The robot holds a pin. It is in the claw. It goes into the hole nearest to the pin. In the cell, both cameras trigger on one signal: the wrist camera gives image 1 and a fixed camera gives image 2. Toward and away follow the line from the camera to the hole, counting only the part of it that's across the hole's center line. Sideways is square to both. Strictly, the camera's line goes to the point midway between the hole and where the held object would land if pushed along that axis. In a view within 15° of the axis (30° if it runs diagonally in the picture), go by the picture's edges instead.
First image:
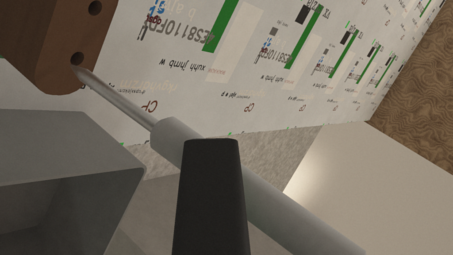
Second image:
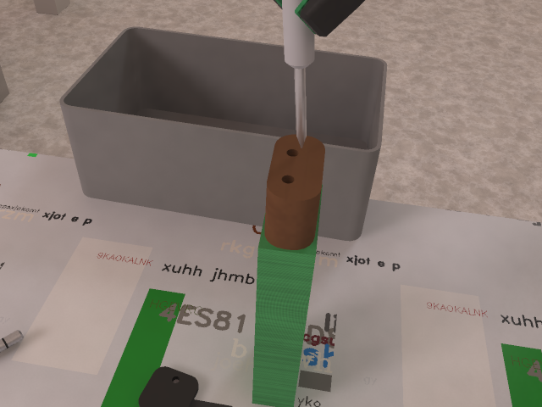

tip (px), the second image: (301, 147)
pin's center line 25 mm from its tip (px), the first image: (132, 109)
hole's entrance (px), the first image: (77, 58)
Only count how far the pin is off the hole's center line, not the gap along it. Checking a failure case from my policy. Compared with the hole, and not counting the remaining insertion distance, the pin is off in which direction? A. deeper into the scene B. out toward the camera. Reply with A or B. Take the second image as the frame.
A
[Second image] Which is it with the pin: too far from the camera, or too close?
Too far from the camera, 1 mm.
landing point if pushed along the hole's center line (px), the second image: (301, 151)
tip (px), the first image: (70, 65)
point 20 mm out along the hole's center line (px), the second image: (296, 108)
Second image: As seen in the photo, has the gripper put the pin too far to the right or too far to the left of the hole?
It has put it too far to the right.
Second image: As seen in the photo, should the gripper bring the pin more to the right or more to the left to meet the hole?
It should bring it more to the left.
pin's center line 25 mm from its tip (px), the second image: (300, 89)
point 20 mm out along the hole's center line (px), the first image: (120, 92)
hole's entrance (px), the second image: (292, 152)
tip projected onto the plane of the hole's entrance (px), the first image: (66, 62)
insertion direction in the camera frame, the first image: [-0.74, -0.53, 0.41]
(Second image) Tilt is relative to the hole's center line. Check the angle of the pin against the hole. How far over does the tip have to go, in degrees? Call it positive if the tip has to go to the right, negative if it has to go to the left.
-6°
